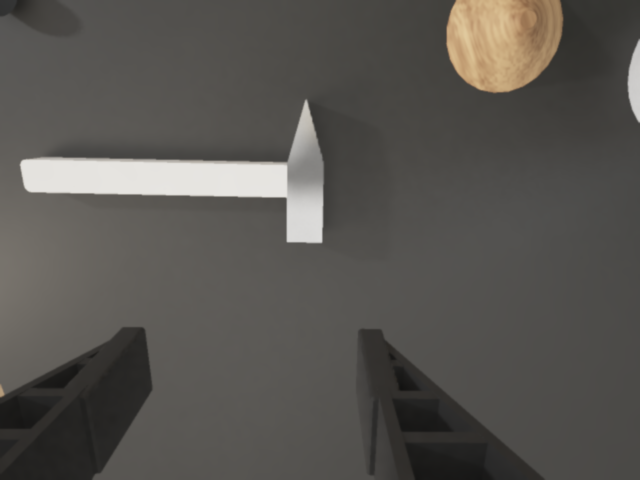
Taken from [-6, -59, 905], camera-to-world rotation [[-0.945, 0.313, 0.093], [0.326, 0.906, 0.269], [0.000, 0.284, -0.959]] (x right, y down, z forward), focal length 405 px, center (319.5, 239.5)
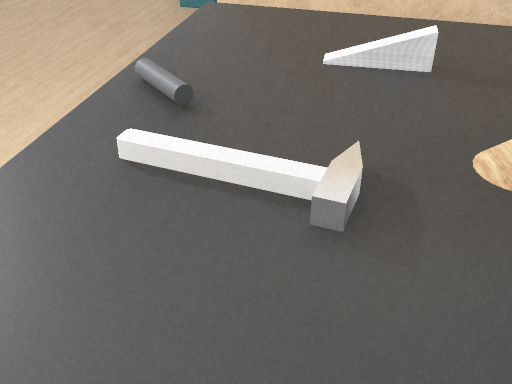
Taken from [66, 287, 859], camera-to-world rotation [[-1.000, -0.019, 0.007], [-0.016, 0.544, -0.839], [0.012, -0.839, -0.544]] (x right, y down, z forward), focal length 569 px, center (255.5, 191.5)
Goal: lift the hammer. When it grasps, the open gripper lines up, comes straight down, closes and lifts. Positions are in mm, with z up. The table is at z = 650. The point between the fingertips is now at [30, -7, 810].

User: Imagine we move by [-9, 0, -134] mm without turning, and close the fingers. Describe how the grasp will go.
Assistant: The fingers miss it, and close on air.

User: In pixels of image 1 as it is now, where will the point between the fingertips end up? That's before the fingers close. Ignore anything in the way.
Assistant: [303, 225]

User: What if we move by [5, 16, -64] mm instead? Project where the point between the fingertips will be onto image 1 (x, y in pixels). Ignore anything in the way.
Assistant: [279, 309]

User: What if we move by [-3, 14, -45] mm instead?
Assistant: [291, 320]

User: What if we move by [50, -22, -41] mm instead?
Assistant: [119, 285]

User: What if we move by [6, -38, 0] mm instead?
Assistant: [172, 237]

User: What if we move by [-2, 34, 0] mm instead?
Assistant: [304, 454]

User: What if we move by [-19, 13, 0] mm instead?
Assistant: [336, 378]
